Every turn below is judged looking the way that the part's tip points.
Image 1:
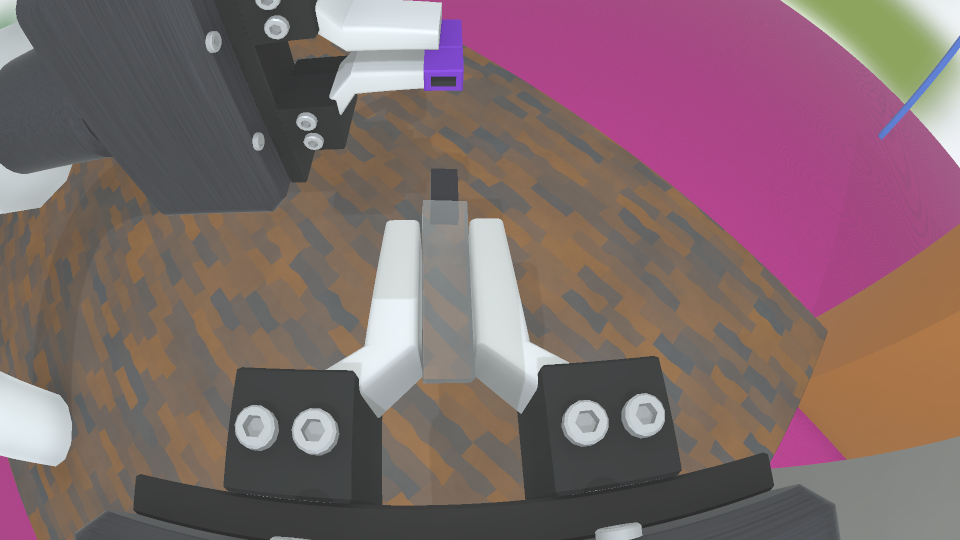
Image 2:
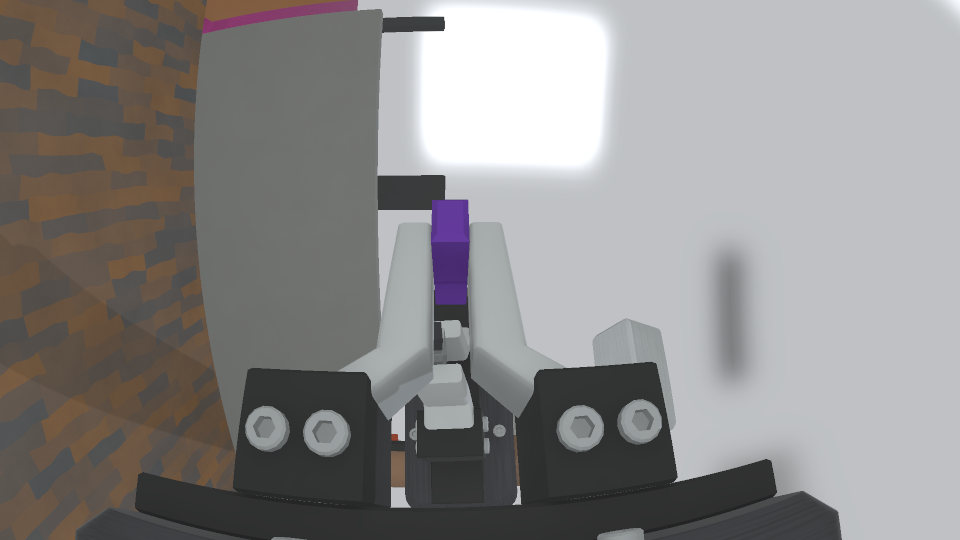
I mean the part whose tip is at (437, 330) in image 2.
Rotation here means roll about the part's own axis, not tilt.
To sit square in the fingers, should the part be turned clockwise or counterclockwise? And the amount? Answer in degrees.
5 degrees counterclockwise
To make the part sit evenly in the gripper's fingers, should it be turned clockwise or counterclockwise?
counterclockwise
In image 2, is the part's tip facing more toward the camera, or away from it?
toward
